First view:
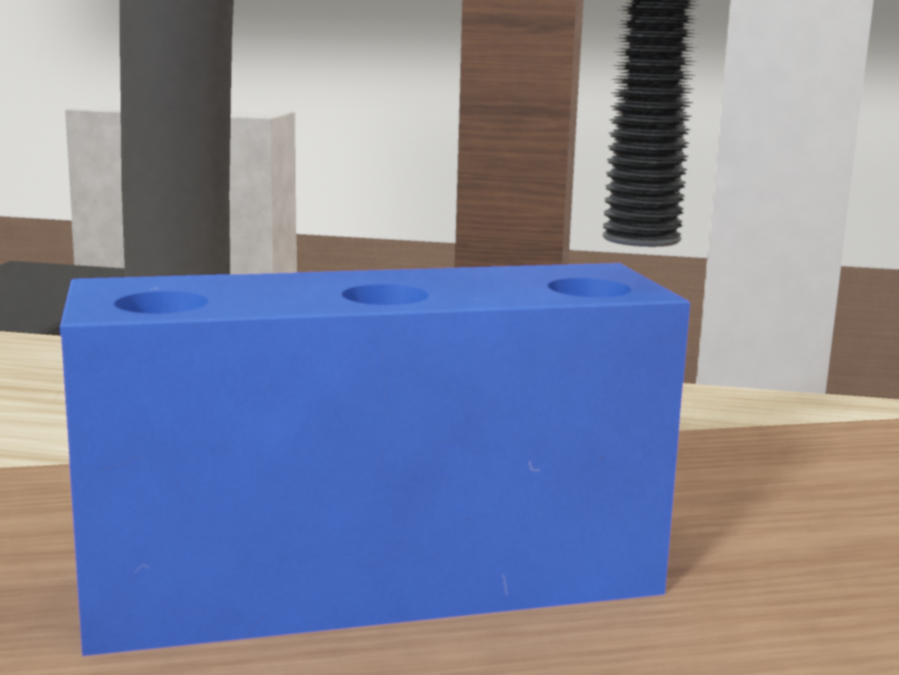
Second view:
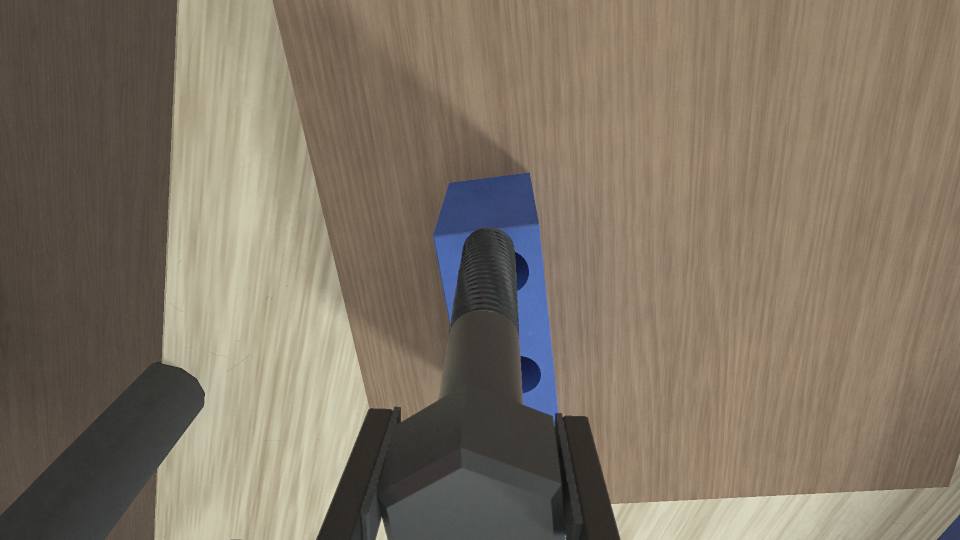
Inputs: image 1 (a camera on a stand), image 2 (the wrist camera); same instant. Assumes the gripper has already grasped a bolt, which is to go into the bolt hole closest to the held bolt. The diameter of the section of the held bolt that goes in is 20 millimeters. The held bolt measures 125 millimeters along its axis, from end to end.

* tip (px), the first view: [641, 239]
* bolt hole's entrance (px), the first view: [589, 287]
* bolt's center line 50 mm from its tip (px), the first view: [656, 29]
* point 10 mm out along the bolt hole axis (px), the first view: [591, 246]
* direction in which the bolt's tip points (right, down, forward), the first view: [-0.03, 0.96, 0.27]
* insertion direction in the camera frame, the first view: [-0.03, 0.96, 0.27]
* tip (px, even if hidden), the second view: [488, 250]
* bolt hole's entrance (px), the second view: [503, 272]
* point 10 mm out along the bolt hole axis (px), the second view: [504, 283]
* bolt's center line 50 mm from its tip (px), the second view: [485, 316]
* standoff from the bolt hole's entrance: 11 mm
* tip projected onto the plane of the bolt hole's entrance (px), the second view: [489, 240]
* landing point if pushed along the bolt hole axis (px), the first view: [638, 281]
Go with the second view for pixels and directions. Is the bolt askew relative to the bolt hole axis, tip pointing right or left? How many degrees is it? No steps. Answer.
0.0°
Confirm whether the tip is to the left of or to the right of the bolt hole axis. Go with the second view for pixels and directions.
left
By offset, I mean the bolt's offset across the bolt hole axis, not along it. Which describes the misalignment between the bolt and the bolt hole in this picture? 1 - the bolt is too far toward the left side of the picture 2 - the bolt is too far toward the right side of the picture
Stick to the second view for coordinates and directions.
1
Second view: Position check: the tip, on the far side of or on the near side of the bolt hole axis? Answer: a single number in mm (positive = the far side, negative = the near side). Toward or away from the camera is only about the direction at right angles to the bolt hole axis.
-14
